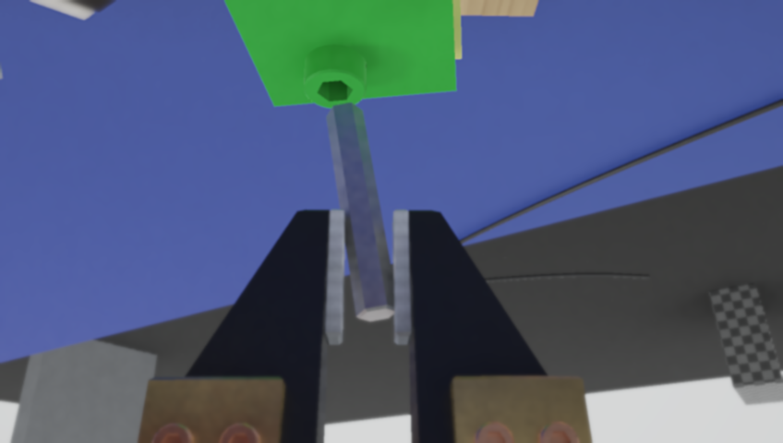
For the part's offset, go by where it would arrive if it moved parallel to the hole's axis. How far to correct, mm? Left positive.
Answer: 1.8 mm

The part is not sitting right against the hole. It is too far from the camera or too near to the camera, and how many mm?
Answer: Too near to the camera, by 8.3 mm.

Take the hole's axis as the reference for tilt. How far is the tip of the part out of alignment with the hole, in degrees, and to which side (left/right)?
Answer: 8.5 degrees, left
